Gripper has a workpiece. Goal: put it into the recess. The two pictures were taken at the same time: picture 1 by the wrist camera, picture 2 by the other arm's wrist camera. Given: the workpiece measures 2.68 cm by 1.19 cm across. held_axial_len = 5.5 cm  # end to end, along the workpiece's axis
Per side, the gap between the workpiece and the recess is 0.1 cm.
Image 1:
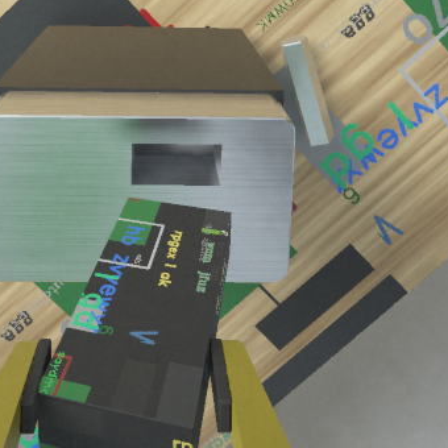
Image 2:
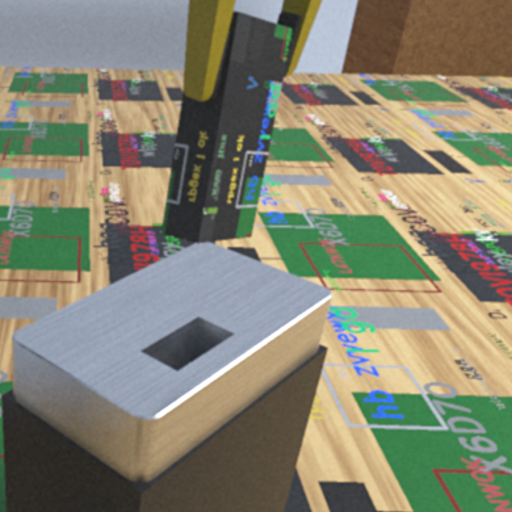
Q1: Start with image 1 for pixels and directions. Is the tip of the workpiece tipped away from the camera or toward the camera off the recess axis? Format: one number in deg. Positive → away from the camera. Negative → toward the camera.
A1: -5

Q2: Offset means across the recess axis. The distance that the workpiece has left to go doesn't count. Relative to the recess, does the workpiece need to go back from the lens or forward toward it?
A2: Back from the lens, 1.0 mm.

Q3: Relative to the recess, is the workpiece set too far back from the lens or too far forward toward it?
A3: Too far forward toward the lens, 1.0 mm.

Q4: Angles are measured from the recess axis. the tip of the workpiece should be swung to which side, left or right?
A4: left

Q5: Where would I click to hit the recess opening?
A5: (176, 164)

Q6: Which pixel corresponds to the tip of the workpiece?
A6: (178, 224)

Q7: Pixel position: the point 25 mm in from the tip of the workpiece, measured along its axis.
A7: (155, 299)

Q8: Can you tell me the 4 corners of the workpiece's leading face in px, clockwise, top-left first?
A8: (128, 196), (231, 211), (229, 252), (129, 236)

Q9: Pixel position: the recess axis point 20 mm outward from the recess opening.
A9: (178, 196)

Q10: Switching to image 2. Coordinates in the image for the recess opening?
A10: (188, 342)

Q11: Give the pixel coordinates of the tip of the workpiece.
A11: (207, 235)

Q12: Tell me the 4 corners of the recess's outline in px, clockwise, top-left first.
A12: (140, 351), (198, 316), (235, 333), (177, 371)

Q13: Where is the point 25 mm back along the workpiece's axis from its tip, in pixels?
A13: (224, 142)

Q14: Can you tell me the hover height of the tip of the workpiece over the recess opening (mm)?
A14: 35.4 mm

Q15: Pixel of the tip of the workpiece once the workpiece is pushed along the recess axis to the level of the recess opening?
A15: (192, 342)

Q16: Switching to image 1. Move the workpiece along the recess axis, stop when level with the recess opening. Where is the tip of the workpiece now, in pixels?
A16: (174, 162)

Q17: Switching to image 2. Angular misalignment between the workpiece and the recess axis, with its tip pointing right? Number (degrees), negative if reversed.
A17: -2

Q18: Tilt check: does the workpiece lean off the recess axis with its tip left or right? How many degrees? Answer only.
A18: Left, 2°

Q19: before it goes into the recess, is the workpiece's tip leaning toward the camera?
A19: yes

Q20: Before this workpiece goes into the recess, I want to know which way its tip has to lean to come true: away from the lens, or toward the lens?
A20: Away from the lens
